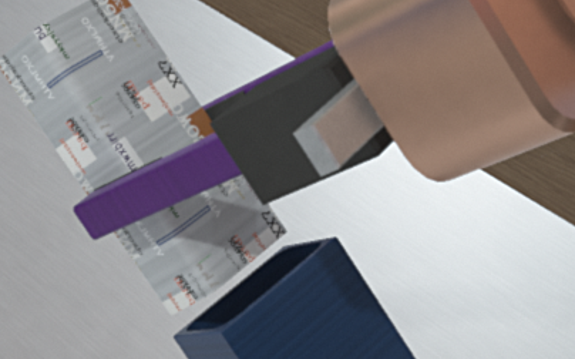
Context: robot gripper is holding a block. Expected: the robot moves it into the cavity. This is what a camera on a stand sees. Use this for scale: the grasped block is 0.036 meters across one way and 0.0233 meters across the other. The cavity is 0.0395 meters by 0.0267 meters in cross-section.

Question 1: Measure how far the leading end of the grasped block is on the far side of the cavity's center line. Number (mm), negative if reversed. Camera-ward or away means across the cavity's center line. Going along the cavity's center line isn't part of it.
8

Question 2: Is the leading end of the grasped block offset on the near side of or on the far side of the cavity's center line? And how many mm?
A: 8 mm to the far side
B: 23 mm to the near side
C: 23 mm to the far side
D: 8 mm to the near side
A

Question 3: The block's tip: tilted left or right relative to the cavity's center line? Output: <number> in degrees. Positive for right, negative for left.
1

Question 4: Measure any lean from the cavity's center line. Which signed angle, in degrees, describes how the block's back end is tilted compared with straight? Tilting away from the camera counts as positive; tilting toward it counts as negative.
+6°

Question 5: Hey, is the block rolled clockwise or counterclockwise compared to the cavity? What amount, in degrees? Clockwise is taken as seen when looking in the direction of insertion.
counterclockwise, 18 degrees

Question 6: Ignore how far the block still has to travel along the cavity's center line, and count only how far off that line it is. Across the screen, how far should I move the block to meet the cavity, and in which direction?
3 mm to the right
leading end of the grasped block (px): (230, 272)
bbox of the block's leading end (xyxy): [165, 227, 292, 318]
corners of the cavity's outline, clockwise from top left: (179, 332), (282, 248), (328, 240), (222, 328)
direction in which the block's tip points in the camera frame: [0.56, 0.83, 0.07]
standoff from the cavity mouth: 5 mm
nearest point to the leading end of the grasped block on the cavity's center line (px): (243, 270)
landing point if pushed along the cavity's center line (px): (240, 288)
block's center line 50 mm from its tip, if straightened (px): (129, 120)
